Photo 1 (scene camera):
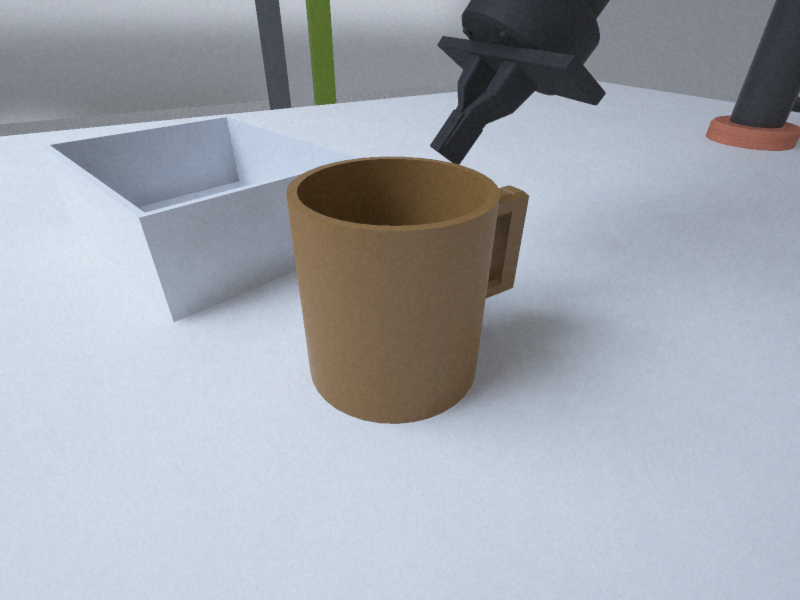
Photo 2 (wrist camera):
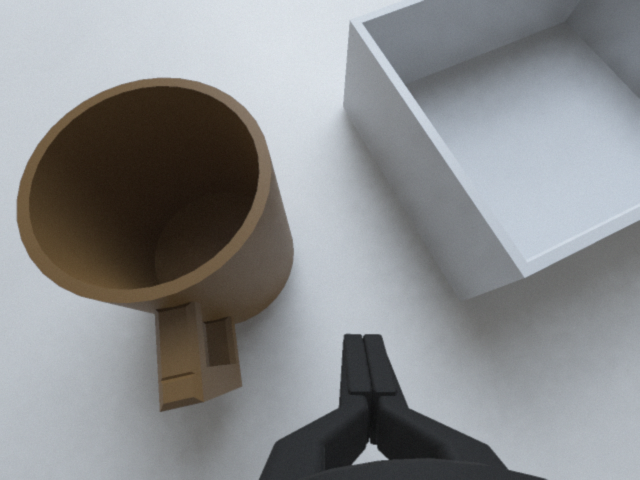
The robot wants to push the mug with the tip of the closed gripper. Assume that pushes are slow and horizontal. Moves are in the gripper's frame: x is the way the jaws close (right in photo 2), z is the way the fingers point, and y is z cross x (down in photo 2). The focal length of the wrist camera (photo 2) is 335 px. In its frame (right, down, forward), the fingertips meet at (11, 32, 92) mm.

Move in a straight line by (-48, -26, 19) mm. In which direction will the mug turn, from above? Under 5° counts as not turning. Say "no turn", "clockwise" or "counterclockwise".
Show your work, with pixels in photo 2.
The push goes from (361, 357) to (202, 242).
In photo 2, it goes mostly left.
The center of mass is at (201, 244). Projected to the push's height, it's at (163, 210).
The push's line passes through the center of mass.
Pushing left, through the center of mass, slides it with almost no turn.
Answer: no turn

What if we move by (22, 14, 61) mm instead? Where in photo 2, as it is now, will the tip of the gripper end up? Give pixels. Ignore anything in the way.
(394, 300)

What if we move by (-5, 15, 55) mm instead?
(336, 307)

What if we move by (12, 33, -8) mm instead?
(401, 475)

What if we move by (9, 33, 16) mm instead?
(377, 408)
